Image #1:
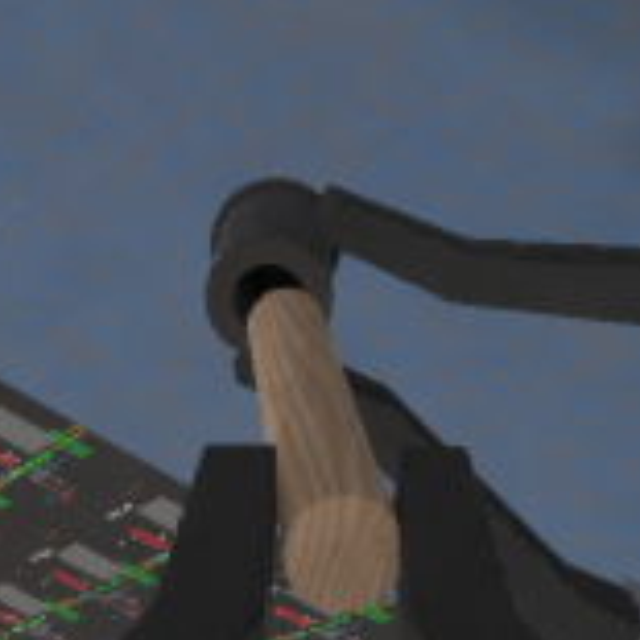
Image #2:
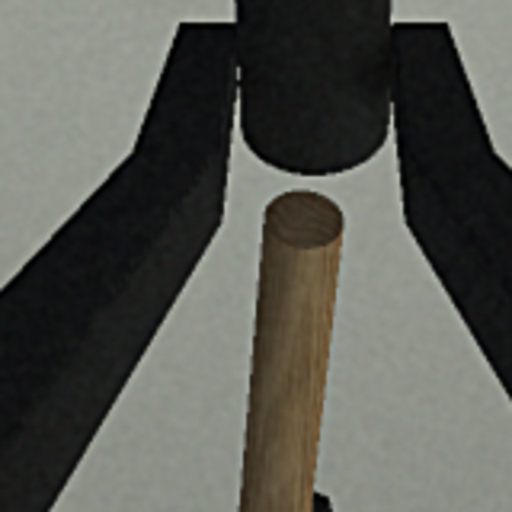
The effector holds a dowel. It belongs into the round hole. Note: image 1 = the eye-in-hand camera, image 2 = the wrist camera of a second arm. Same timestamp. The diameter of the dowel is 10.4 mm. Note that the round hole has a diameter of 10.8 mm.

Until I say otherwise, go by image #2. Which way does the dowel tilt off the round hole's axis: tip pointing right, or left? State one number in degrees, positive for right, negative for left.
6
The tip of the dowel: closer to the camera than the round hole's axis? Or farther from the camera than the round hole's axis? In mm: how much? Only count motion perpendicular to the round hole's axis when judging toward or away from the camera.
2 mm closer
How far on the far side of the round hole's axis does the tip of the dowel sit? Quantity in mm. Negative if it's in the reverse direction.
-2
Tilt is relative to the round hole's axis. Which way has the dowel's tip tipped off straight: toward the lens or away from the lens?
Away from the lens, by 3°.
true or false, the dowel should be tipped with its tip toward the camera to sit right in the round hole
true
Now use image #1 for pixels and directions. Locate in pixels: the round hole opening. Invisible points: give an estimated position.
(268, 299)
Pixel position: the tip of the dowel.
(286, 325)
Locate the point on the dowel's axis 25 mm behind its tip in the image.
(299, 378)
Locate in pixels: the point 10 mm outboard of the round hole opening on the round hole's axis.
(266, 320)
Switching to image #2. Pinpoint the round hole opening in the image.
(315, 123)
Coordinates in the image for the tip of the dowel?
(304, 218)
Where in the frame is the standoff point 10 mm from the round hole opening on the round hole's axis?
(316, 185)
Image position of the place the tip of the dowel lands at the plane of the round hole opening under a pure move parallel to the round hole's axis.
(302, 137)
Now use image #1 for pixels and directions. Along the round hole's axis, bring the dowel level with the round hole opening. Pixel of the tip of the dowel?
(288, 297)
